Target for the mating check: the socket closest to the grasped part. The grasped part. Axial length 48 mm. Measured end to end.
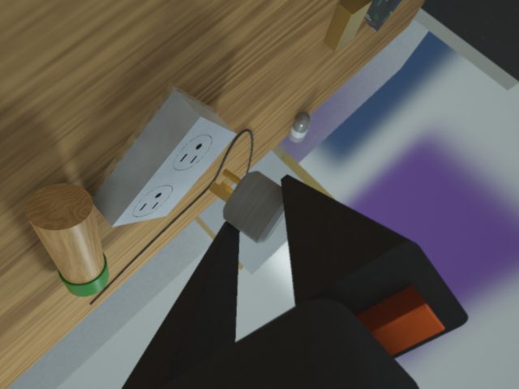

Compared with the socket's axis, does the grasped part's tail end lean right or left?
Right
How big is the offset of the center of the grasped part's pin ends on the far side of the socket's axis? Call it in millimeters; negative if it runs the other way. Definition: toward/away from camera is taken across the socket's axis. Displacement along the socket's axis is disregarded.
0
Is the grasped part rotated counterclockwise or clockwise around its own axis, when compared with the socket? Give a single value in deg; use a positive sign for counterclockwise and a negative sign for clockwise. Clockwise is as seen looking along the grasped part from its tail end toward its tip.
-0.4
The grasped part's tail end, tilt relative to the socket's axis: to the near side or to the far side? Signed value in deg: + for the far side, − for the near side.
-3.5
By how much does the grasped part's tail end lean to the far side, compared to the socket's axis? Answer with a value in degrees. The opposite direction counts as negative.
-3.5
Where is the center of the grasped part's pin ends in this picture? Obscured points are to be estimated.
x=219, y=178
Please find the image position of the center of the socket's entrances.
x=193, y=153
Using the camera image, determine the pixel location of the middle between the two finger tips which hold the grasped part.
x=259, y=203
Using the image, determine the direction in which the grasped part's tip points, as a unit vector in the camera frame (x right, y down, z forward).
[-0.80, -0.56, 0.21]
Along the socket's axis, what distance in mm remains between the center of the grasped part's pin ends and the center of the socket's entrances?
26 mm
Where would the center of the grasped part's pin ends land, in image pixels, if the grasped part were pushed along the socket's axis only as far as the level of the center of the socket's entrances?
x=194, y=152
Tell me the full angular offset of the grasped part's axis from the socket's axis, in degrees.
10.9 deg
